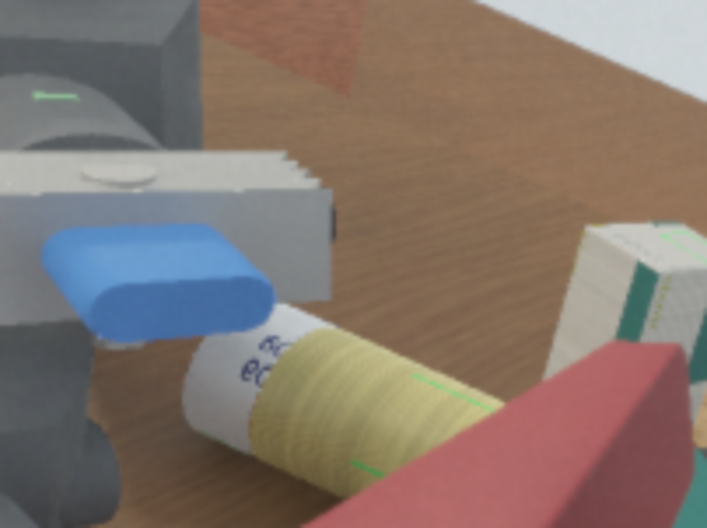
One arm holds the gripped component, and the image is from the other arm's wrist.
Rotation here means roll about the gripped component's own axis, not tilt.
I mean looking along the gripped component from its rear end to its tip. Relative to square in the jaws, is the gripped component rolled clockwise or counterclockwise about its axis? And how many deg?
clockwise, 7 degrees
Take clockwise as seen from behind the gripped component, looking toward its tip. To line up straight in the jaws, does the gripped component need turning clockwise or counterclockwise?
counterclockwise
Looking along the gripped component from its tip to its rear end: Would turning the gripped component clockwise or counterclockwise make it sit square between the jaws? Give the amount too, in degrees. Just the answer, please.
clockwise, 7 degrees
